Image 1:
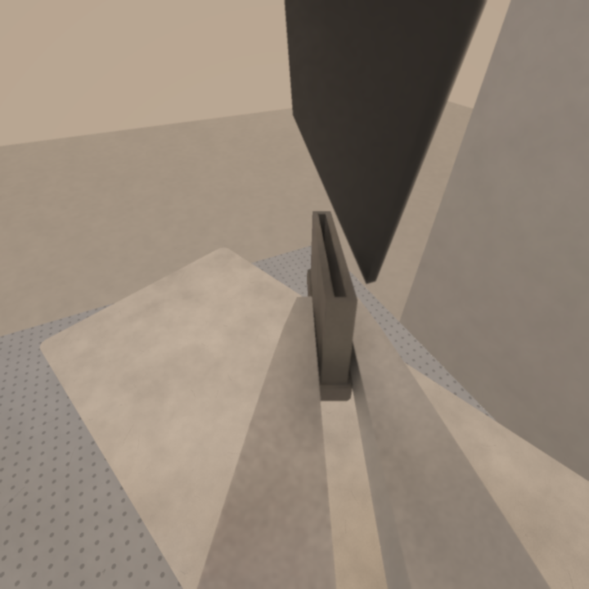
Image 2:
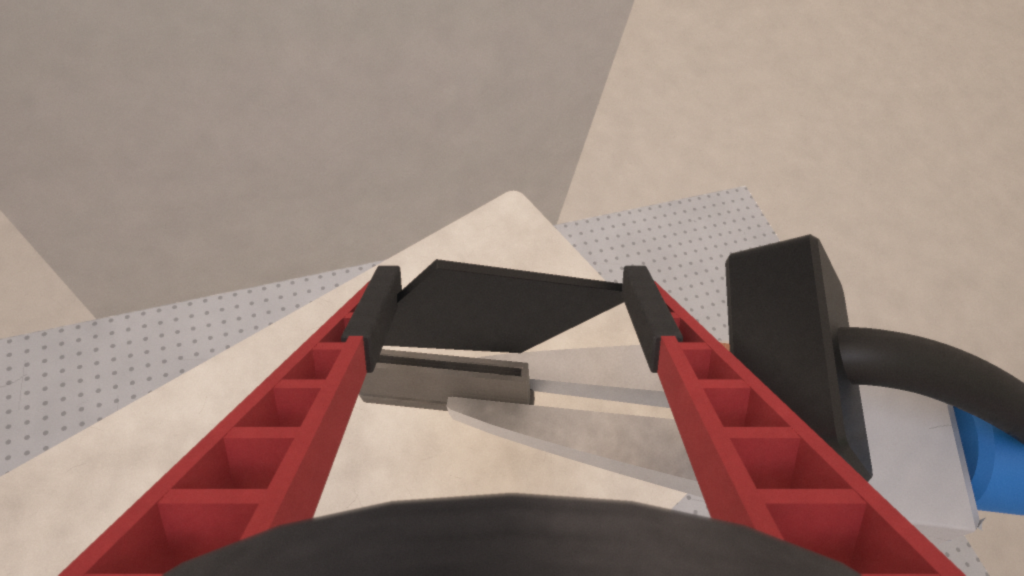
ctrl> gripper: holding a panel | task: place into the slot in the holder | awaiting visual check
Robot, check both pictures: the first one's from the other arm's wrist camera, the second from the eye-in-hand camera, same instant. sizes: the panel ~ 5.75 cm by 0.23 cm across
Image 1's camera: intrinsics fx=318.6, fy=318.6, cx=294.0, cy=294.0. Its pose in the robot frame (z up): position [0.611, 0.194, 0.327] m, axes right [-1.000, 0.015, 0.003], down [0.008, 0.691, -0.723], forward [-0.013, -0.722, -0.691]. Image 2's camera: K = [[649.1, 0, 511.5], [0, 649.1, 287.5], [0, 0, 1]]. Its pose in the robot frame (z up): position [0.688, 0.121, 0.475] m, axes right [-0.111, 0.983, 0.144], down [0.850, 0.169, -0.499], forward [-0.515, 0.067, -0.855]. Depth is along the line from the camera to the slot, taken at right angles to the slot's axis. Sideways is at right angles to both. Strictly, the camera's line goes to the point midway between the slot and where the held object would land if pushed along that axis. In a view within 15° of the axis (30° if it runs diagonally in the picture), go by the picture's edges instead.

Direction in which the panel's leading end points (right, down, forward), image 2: [-0.50, 0.33, 0.80]
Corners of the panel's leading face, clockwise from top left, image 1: [292, 116], [300, 114], [375, 281], [365, 284]
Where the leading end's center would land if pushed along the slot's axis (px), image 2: [448, 369]
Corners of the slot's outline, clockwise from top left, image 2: [353, 351], [521, 367], [520, 375], [351, 359]
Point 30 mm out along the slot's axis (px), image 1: [335, 131]
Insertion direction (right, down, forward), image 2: [0.05, 0.52, 0.85]
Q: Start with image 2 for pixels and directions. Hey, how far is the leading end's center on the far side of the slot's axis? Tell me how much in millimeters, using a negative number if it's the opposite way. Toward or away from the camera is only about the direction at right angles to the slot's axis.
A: -3.7
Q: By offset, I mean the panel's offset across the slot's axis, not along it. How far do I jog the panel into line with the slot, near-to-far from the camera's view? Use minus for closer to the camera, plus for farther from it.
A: +3.7 mm
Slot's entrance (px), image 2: [435, 363]
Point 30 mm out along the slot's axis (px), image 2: [420, 320]
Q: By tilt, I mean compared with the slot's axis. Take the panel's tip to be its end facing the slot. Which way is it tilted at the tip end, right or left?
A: left
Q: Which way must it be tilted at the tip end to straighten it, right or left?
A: right
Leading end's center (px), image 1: [328, 187]
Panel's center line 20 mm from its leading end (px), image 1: [331, 116]
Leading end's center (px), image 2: [441, 345]
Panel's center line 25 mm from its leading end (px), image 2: [478, 322]
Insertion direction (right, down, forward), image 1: [0.00, 0.84, 0.54]
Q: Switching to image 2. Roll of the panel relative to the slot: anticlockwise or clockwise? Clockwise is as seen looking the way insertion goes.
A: Anticlockwise
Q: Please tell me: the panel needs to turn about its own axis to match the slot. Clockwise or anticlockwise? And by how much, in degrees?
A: 15° clockwise
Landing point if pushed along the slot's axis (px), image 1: [324, 250]
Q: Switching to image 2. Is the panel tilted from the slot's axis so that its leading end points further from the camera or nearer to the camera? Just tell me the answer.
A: Further
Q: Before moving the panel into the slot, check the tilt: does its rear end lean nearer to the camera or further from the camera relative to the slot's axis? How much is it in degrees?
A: 21° nearer
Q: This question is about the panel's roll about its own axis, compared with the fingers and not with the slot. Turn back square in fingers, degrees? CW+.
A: +6°
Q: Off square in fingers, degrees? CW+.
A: -6°
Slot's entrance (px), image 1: [328, 243]
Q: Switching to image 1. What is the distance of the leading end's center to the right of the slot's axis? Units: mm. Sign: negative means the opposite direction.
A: -1.1
